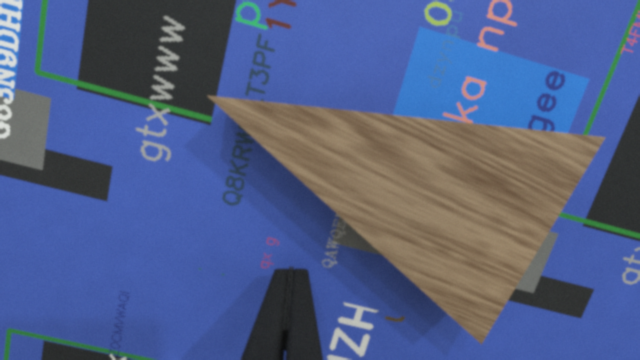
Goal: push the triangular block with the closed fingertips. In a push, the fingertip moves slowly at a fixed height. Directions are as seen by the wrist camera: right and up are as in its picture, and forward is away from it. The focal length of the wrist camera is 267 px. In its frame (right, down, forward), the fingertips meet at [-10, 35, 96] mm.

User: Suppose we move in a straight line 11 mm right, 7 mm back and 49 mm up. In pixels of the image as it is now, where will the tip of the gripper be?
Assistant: [323, 139]

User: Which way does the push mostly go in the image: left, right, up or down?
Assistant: up

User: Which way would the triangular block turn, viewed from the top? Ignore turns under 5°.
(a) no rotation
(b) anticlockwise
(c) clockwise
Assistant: c

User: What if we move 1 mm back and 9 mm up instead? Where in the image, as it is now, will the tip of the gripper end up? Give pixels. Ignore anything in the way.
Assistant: [290, 252]

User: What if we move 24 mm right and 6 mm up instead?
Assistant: [357, 261]
